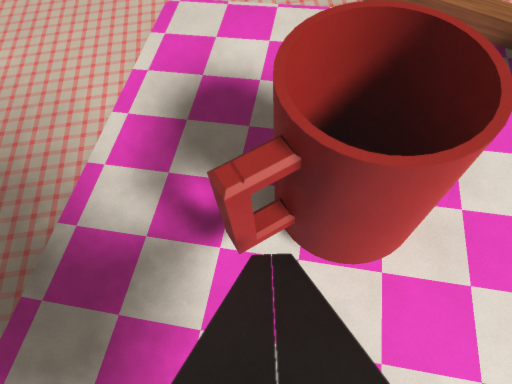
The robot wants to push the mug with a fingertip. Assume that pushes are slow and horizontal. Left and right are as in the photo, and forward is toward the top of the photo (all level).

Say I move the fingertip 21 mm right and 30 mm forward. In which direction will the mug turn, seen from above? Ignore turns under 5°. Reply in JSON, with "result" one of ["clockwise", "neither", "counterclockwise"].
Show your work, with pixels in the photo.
The push goes from [271, 259] to [324, 182].
In the photo, it goes mostly up.
The center of mass is at [346, 163]. Projected to the push's height, it's at [351, 147].
The push's line passes through the center of mass.
Pushing up, through the center of mass, slides it with almost no turn.
Answer: {"result": "neither"}

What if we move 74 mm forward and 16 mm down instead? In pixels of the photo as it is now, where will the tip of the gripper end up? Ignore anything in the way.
[268, 120]

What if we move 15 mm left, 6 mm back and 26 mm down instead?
[235, 295]

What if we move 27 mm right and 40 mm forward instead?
[337, 159]
